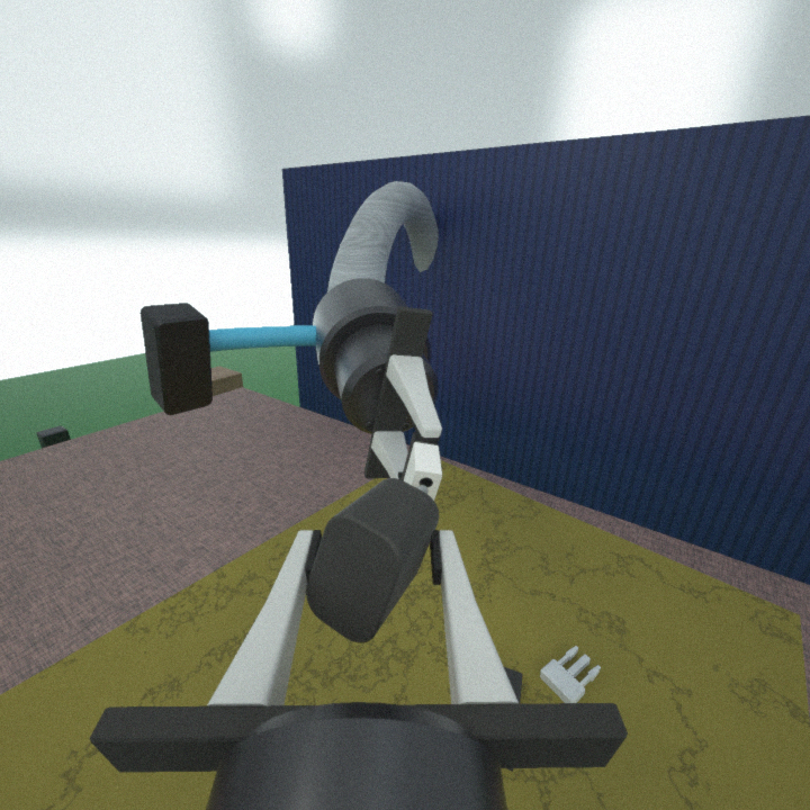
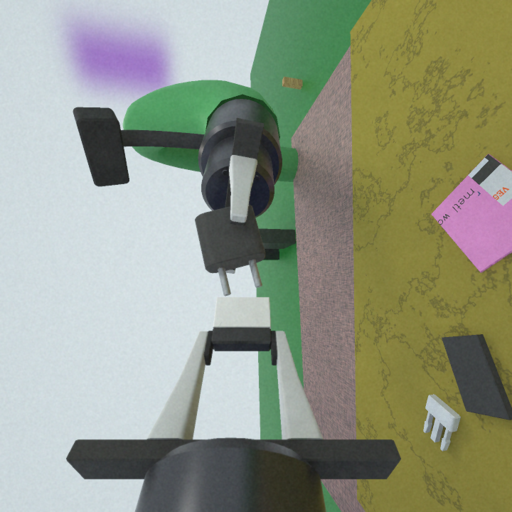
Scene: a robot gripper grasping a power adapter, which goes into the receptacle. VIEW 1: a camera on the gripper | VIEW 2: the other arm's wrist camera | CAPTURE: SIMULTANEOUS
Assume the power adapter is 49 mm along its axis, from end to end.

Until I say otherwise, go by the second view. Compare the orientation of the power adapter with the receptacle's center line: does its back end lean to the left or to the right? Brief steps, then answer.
Tip at (243, 291)
30 mm back along its center line: (231, 243)
If it were straight, that would be at (244, 254)
The difference has a component of 13.2 px to the left
At about 1.56 px/mm, that's 13.2 / 1.56 = 8.5 mm
Its back end leans asin(8.5 / 30) = 16° that way, so its tip points to the right
Answer: left
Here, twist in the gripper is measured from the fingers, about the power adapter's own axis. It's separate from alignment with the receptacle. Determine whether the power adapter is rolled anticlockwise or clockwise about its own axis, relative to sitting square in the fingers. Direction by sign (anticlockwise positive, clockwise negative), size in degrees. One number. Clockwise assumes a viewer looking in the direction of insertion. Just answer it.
-20
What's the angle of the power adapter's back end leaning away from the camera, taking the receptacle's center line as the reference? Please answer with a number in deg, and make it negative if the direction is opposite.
-28
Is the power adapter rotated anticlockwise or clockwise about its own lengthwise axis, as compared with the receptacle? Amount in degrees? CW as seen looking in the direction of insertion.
clockwise, 4 deg
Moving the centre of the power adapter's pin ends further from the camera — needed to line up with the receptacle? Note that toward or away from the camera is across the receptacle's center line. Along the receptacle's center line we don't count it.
yes
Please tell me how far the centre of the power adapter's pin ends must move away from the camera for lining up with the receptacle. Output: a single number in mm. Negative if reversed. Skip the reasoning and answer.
+2.4
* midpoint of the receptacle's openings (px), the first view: (420, 500)
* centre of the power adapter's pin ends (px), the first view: (415, 510)
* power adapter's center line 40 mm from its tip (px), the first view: (365, 564)
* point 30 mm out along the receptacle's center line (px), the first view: (424, 565)
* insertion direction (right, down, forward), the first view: [-0.01, -0.51, 0.86]
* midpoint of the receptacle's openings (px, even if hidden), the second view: (243, 302)
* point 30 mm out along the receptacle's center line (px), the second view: (244, 263)
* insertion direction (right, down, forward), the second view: [0.00, 0.72, -0.69]
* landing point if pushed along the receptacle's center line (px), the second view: (243, 300)
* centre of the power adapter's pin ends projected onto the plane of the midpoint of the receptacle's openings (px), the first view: (414, 499)
